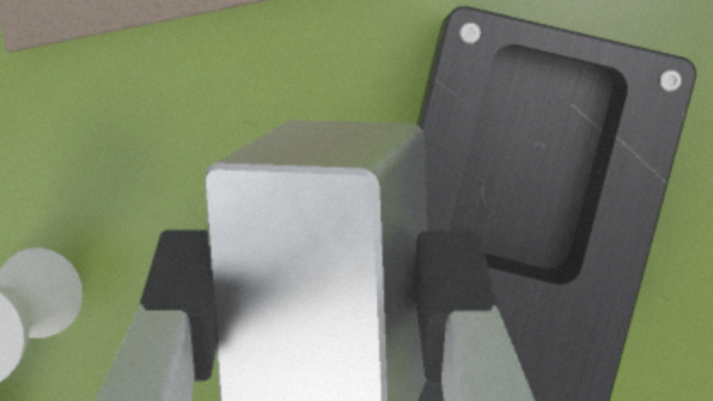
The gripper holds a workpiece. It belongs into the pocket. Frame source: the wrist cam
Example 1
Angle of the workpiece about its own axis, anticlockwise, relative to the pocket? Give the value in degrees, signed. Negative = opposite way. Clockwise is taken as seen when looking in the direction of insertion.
15
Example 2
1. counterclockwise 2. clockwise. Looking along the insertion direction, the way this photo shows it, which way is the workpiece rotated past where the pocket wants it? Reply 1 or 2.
1
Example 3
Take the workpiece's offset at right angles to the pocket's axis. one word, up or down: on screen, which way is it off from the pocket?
down
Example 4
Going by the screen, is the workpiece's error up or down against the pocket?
The error is down on the screen.
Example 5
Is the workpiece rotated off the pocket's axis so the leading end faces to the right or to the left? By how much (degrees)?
Right, 13°
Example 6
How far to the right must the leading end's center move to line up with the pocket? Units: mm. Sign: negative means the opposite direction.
35.8
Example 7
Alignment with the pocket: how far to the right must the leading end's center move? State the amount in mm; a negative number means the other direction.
35.8
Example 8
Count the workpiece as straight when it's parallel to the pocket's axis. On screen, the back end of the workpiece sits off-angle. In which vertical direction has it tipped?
Down
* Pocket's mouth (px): (536, 165)
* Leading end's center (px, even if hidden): (355, 248)
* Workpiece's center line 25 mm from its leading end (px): (304, 310)
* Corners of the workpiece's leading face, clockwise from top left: (283, 123), (420, 126), (427, 372), (297, 358)
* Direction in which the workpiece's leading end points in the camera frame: [0.29, -0.18, 0.94]
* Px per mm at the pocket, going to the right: 4.8
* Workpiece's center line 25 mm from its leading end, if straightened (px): (345, 289)
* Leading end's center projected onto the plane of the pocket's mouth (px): (368, 201)
